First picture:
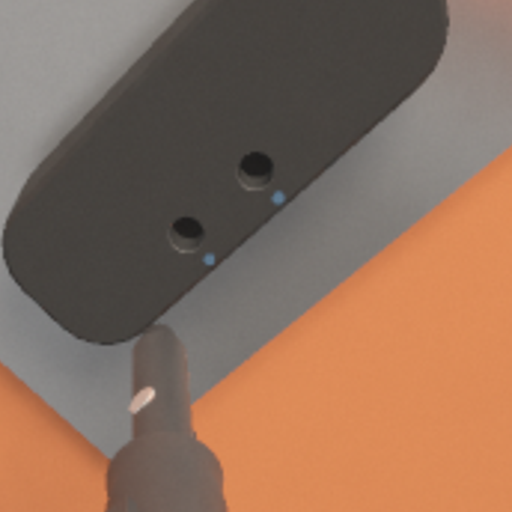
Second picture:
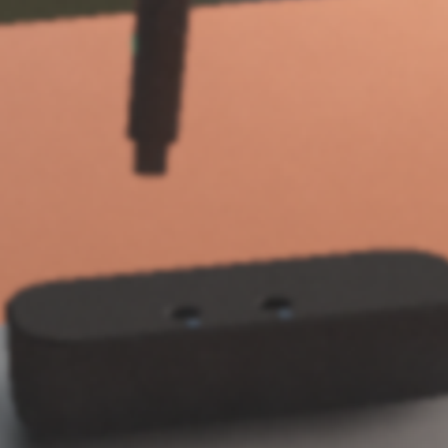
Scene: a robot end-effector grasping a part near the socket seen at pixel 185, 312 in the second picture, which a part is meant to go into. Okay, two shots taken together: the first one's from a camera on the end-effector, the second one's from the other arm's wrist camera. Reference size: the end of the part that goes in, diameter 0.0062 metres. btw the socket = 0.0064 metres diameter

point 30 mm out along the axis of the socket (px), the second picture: (184, 151)
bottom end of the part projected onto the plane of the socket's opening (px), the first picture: (171, 271)
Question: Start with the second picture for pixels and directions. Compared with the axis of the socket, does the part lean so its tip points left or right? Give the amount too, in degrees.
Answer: left, 5 degrees
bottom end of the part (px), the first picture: (158, 339)
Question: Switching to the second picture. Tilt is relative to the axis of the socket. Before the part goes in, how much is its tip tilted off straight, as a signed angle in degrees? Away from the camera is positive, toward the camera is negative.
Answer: +3°
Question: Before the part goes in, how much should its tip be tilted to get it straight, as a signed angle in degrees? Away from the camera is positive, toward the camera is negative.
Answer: -3°
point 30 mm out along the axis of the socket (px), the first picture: (173, 306)
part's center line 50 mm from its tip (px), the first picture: (165, 507)
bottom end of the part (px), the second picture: (149, 172)
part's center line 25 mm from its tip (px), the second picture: (161, 25)
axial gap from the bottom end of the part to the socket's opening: 27.8 mm
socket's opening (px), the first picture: (186, 234)
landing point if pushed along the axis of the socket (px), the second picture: (151, 322)
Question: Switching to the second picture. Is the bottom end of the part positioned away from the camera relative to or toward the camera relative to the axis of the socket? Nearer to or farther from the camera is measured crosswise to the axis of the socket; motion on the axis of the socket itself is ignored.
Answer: toward
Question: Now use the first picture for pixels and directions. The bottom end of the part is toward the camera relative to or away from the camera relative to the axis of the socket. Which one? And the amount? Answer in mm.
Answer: away, 7.5 mm
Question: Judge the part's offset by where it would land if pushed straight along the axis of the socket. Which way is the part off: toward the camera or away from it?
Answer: Away from the camera, 7.5 mm.
